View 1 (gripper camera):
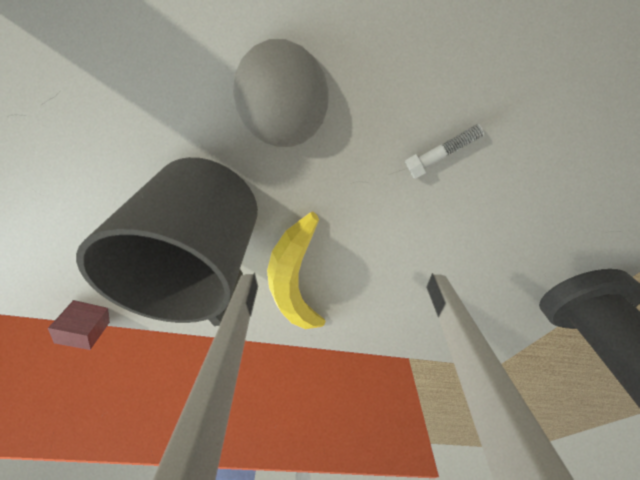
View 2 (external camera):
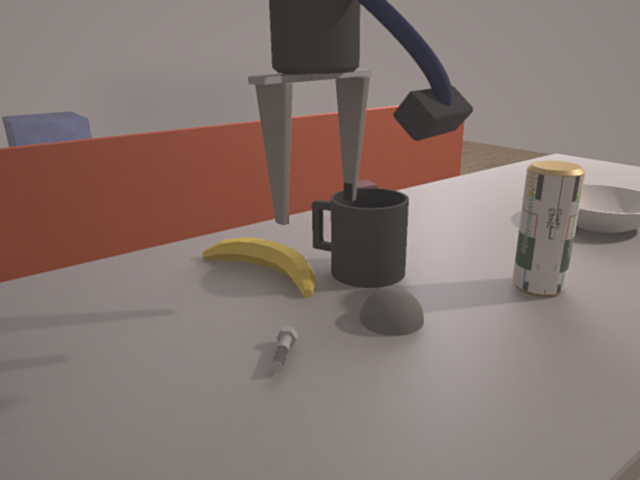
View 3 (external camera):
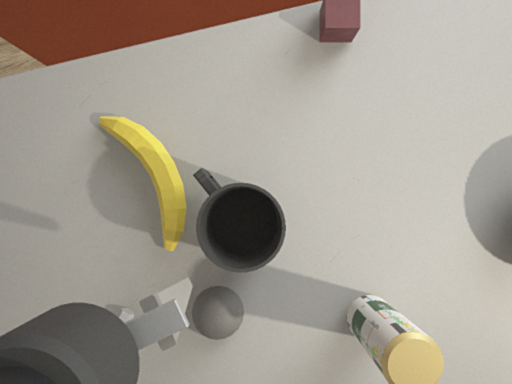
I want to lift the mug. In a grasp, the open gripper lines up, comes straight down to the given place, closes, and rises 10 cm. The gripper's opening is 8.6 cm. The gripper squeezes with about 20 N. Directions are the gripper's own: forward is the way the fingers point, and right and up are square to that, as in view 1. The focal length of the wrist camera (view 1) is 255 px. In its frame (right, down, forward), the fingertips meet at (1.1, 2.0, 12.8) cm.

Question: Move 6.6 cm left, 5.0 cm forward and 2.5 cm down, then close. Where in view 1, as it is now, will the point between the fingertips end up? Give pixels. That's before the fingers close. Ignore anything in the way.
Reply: (244, 249)

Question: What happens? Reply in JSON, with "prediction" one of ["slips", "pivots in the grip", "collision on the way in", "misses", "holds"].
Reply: {"prediction": "holds"}

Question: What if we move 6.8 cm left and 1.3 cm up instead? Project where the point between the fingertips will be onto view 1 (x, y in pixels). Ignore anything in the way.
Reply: (198, 260)

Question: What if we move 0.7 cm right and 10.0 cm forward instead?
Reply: (344, 183)
